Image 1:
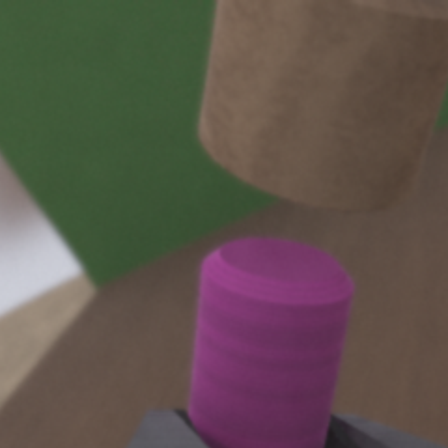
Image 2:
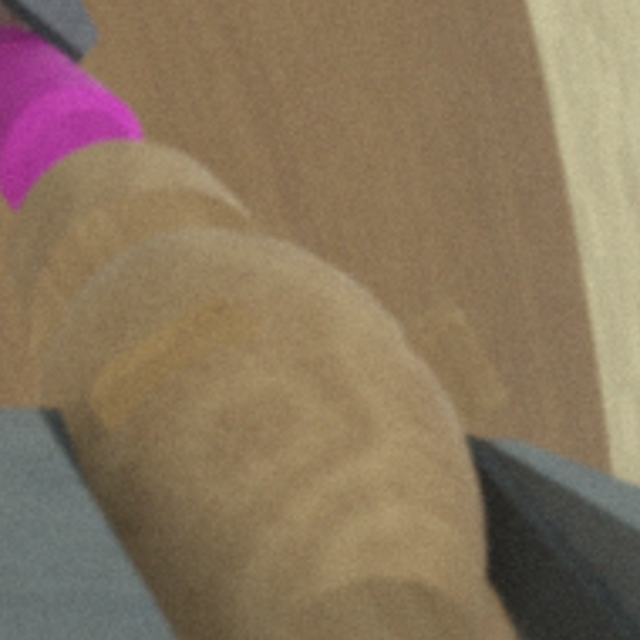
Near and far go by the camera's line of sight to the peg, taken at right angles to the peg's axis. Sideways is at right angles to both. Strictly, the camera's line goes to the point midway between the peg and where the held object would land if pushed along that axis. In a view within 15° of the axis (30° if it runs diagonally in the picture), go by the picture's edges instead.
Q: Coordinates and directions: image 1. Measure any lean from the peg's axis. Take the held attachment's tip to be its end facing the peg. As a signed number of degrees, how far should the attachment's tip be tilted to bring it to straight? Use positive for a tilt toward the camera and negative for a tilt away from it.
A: +14°
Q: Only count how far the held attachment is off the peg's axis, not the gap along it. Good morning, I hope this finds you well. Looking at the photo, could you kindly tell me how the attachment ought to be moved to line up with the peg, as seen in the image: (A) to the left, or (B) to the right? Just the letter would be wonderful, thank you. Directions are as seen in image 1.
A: A
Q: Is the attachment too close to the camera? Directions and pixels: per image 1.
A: No.
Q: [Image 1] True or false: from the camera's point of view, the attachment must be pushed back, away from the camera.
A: False
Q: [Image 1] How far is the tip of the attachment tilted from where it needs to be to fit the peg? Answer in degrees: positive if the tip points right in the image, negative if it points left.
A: -7°
